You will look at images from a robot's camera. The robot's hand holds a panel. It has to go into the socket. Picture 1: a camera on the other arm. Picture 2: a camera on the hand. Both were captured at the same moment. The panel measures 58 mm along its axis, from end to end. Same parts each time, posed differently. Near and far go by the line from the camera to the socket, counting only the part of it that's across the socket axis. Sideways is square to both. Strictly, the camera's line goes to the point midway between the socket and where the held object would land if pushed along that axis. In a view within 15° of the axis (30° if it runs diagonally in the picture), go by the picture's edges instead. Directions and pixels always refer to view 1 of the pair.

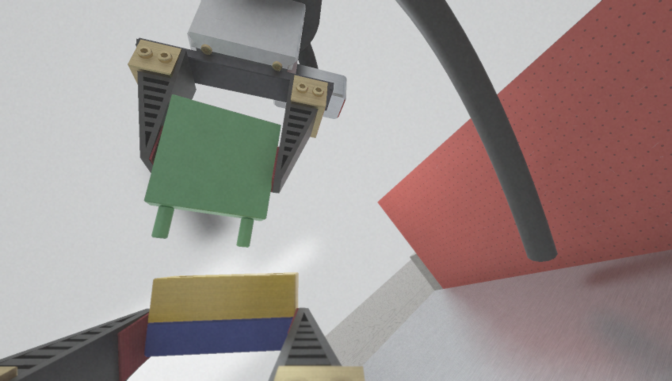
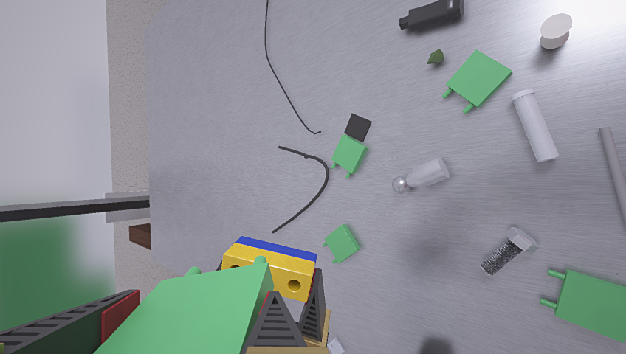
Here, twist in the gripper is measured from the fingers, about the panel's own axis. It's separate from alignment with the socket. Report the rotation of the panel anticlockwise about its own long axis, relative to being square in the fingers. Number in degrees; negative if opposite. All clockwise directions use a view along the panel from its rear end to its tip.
11
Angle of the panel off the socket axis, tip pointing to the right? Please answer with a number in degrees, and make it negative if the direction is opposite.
-7
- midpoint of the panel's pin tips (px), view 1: (203, 242)

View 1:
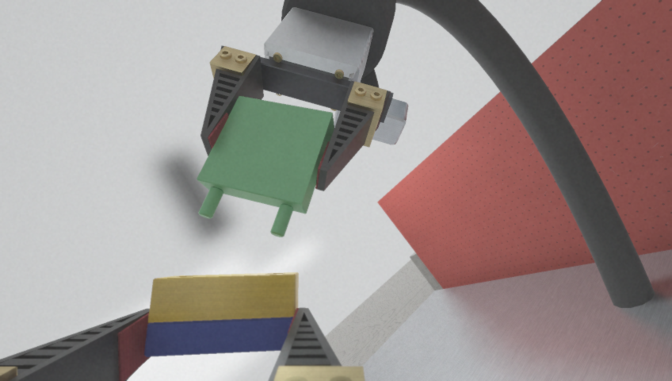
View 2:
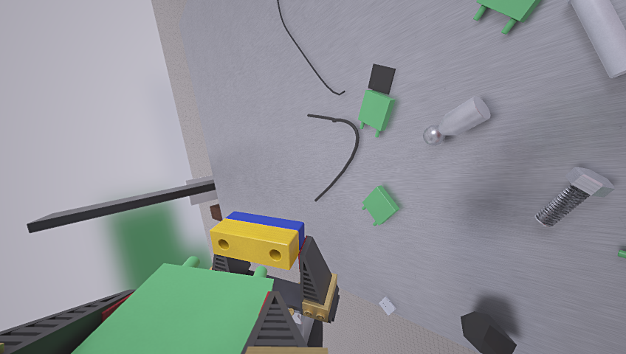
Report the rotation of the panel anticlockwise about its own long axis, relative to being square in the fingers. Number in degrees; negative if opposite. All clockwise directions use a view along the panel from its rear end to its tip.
-8
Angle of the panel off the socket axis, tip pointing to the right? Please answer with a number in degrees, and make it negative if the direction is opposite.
-19
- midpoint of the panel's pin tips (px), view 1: (239, 225)

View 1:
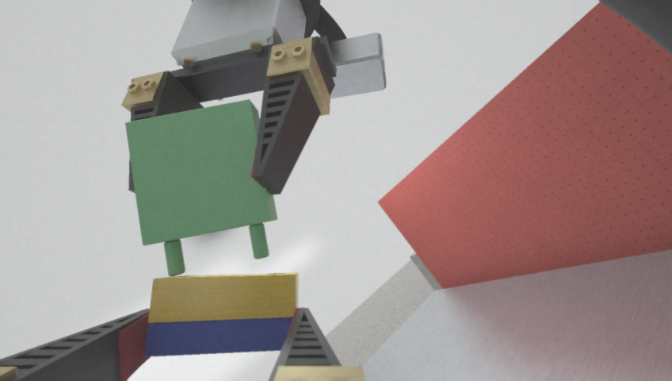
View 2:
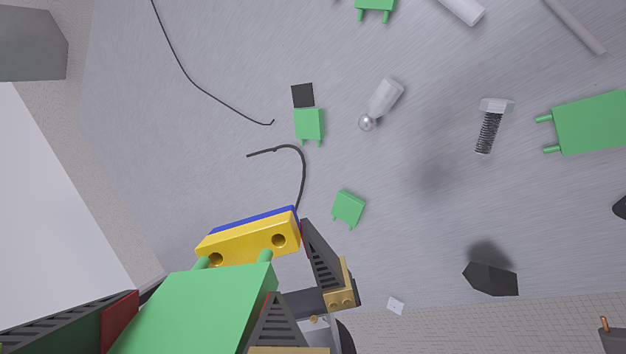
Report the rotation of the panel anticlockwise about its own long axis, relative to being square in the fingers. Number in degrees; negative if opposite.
15
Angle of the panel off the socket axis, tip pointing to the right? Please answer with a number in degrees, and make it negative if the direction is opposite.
12
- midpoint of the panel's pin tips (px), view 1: (219, 266)
